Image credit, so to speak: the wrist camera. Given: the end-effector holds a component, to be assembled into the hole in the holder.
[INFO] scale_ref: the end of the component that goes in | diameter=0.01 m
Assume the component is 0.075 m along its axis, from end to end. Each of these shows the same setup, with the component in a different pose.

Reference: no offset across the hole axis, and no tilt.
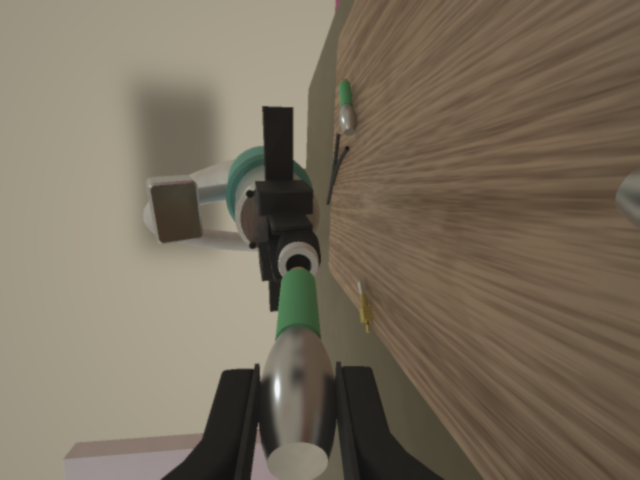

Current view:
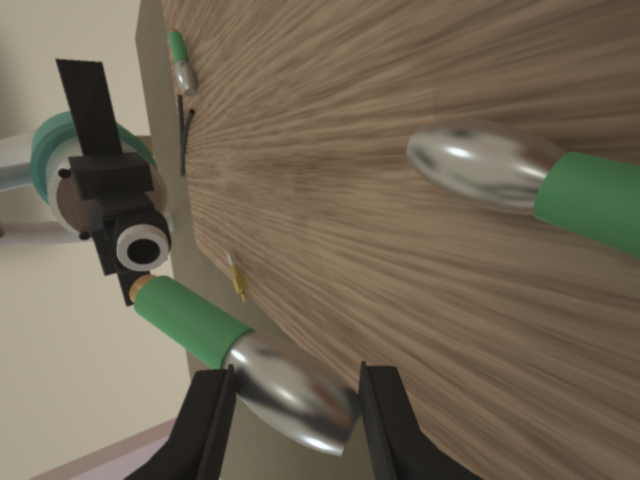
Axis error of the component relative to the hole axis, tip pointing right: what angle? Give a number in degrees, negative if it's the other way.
-32.3

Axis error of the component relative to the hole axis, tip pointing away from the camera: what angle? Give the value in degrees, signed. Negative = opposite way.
-3.1
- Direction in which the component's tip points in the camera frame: [-0.85, -0.37, 0.37]

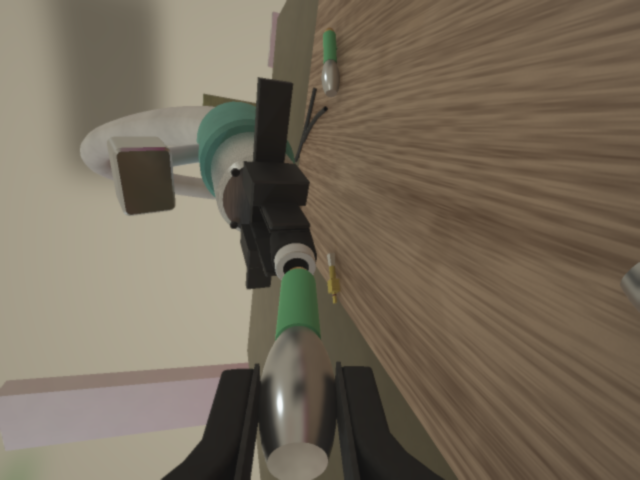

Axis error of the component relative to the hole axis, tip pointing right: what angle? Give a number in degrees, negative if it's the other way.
4.9

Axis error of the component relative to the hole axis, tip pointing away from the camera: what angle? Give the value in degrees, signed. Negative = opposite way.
11.8
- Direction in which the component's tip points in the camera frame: [-0.06, -0.37, 0.93]

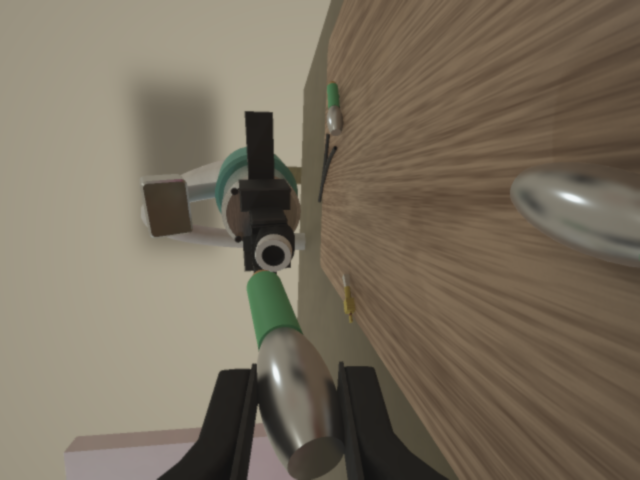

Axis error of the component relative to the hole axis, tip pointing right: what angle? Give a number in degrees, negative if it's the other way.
-13.9

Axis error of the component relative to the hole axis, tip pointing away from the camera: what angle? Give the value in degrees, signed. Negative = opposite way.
3.6
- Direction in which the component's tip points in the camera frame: [-0.31, -0.36, 0.88]

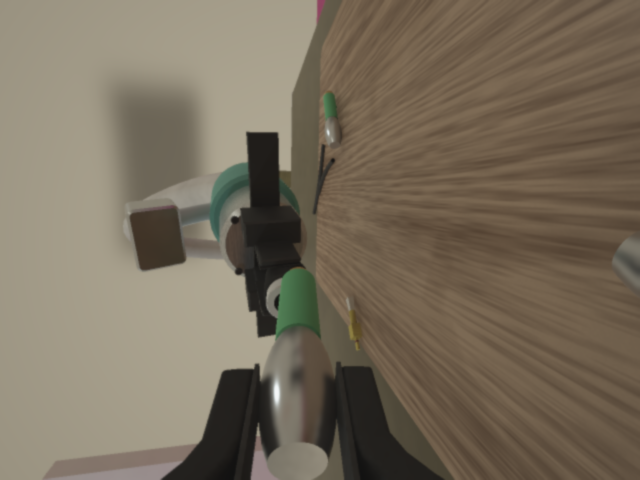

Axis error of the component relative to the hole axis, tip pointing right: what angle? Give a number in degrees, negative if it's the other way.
2.8

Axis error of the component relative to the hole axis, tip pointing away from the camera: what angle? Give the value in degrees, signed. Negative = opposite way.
0.0
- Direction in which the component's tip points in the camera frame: [-0.06, -0.37, 0.93]
